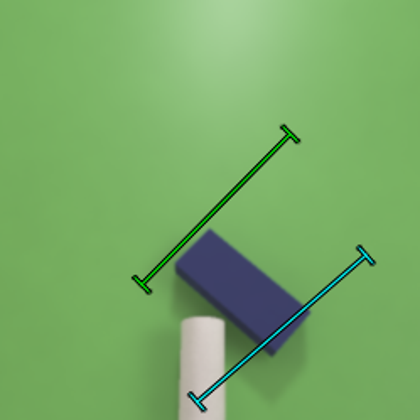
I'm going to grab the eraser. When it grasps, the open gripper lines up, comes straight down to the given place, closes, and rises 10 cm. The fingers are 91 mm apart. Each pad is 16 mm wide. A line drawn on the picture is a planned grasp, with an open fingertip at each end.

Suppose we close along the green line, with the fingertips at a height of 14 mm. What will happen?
The fingers miss it, and close on air.
